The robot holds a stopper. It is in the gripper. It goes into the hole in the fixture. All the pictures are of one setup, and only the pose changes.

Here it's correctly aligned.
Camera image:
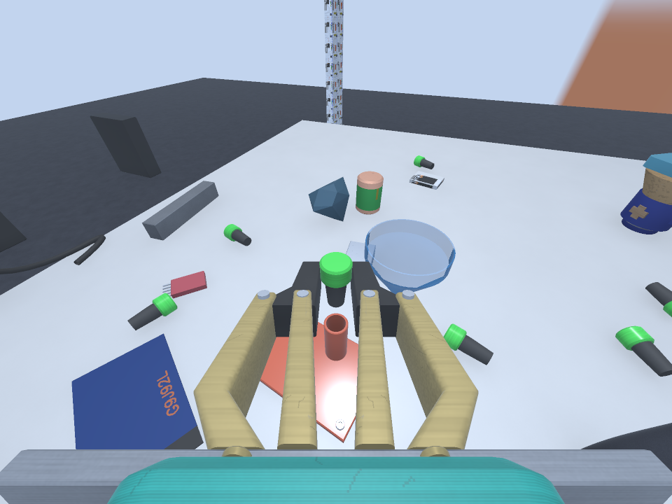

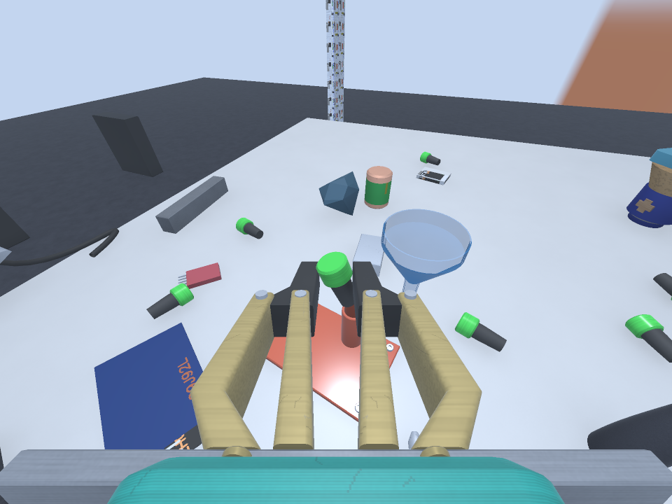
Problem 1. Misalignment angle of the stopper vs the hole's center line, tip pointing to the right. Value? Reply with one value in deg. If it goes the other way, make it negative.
+18.8

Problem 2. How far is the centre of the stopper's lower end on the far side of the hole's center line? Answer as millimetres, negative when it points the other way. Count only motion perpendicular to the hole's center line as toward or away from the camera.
-8.6

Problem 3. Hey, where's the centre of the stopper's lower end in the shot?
[348, 300]

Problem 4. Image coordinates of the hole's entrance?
[353, 309]

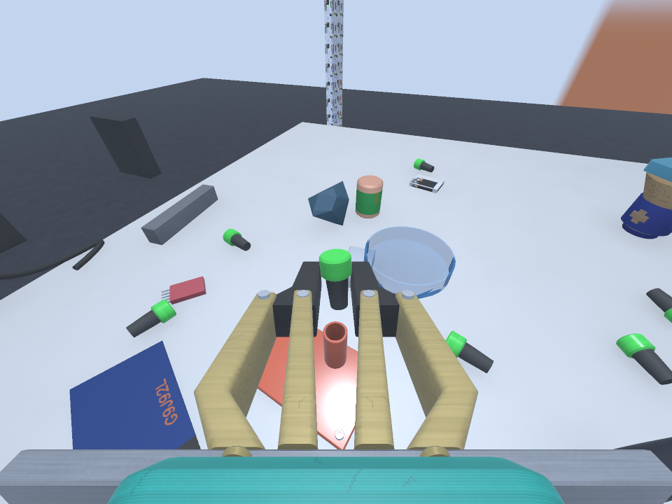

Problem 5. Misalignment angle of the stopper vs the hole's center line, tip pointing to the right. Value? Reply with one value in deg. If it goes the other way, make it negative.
+4.4

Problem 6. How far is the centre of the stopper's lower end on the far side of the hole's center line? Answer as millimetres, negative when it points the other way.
-0.4

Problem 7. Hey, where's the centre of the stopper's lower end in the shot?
[339, 304]

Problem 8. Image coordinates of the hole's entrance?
[335, 331]

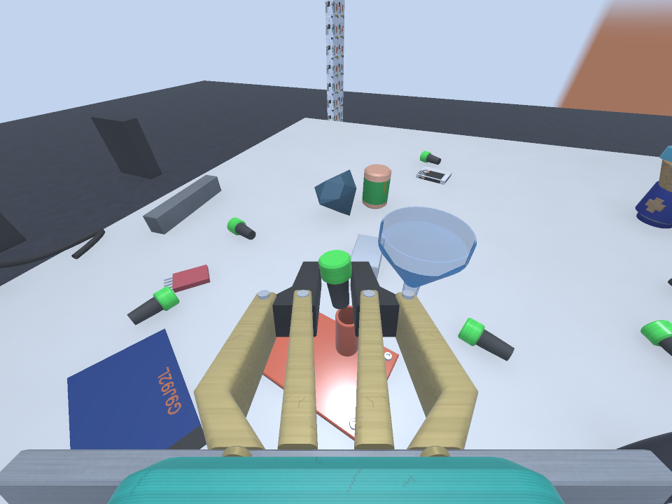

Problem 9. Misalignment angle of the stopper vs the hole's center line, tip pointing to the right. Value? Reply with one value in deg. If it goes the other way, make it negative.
+7.0

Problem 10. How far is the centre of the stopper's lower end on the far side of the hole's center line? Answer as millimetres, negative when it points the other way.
-0.4

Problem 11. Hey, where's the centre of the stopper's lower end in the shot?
[340, 303]

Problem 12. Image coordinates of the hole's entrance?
[348, 315]

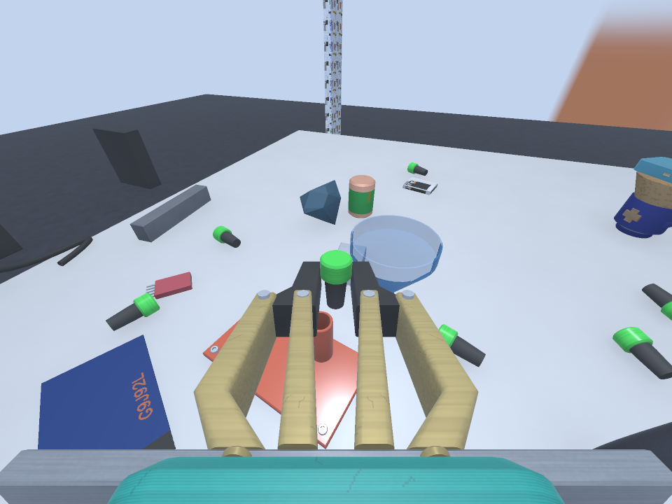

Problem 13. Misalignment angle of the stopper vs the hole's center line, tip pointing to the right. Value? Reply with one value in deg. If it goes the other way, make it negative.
-0.8

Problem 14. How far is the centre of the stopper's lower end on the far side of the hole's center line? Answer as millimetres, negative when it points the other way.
-0.5

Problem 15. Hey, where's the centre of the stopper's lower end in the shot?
[335, 303]

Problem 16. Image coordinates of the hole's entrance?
[320, 321]

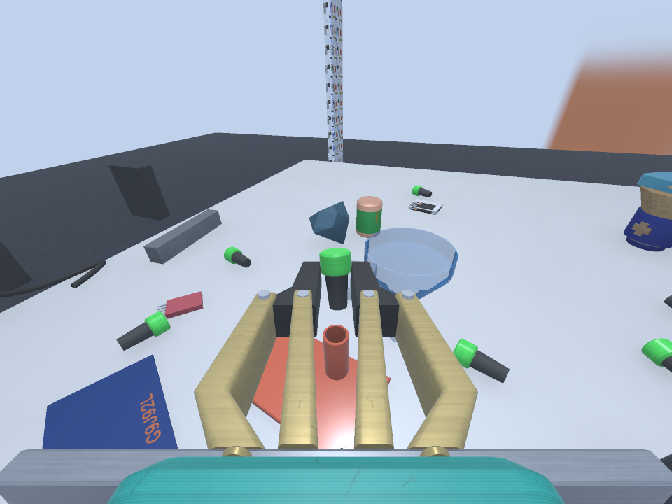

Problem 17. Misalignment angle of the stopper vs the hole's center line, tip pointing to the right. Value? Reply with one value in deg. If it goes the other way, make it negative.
+2.0

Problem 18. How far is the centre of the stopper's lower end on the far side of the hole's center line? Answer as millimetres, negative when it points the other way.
0.0

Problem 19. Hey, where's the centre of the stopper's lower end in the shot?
[338, 306]

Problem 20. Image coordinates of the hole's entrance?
[335, 334]

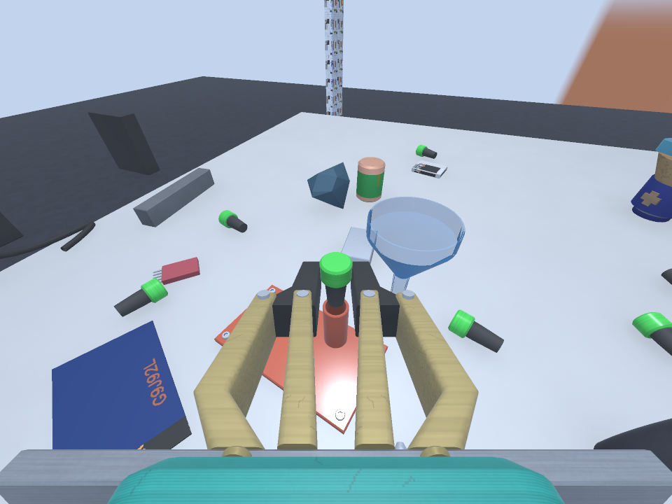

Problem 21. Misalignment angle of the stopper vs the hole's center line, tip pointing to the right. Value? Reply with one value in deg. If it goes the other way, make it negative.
-0.2

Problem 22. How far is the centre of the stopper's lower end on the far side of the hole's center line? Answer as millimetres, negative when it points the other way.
+0.2

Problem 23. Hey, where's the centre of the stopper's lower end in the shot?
[335, 300]

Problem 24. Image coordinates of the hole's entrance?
[335, 306]

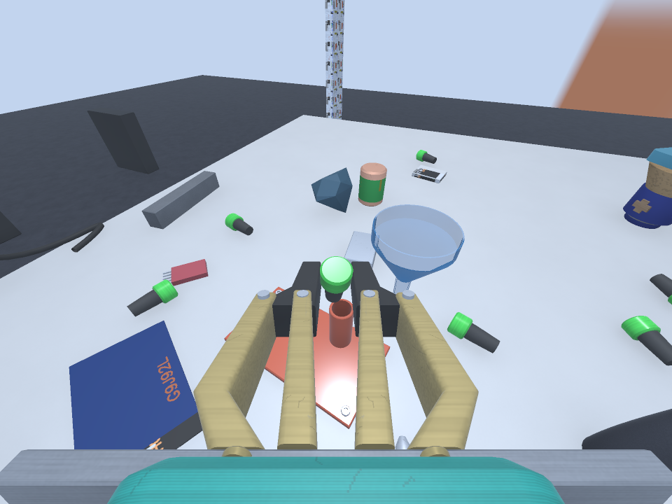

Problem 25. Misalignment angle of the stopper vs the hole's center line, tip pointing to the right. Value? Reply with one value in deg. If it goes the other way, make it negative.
-3.0

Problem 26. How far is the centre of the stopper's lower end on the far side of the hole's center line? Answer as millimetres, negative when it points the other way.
+0.2

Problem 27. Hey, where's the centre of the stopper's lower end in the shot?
[333, 294]

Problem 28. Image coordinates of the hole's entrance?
[341, 308]
